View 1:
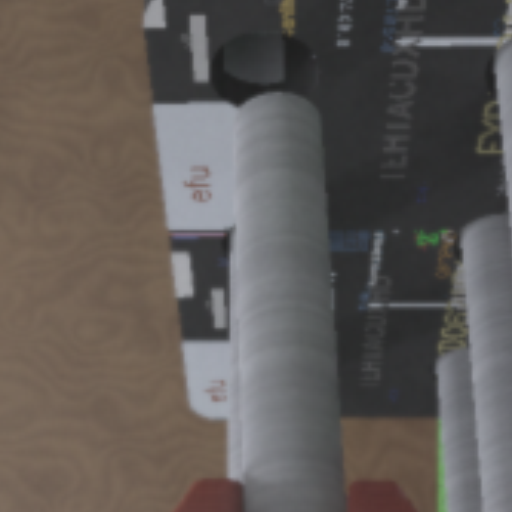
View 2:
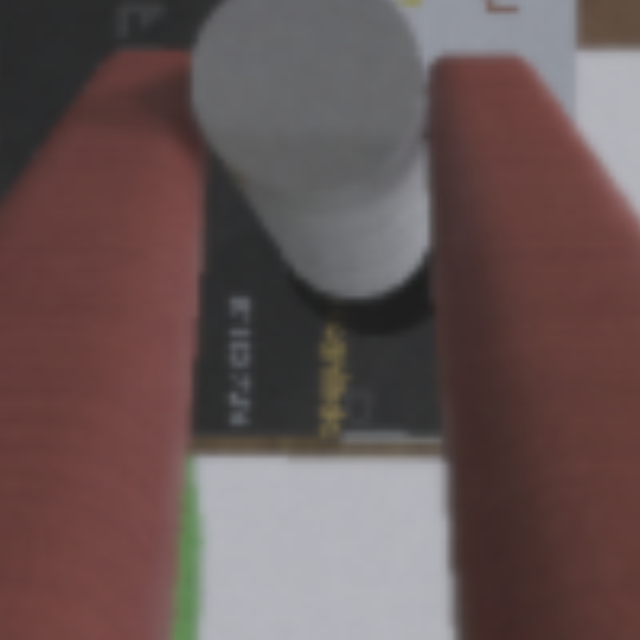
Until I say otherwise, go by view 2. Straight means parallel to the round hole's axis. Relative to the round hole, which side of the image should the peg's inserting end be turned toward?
Left
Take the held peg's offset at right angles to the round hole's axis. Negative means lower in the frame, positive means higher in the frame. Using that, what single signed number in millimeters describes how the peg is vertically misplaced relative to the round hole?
+0.8 mm
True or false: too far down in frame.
False
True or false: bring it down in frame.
True
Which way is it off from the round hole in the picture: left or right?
Left
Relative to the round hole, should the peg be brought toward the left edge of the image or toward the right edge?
It should be brought toward the right edge.
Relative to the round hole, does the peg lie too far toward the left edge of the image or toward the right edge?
It lies too far toward the left edge.
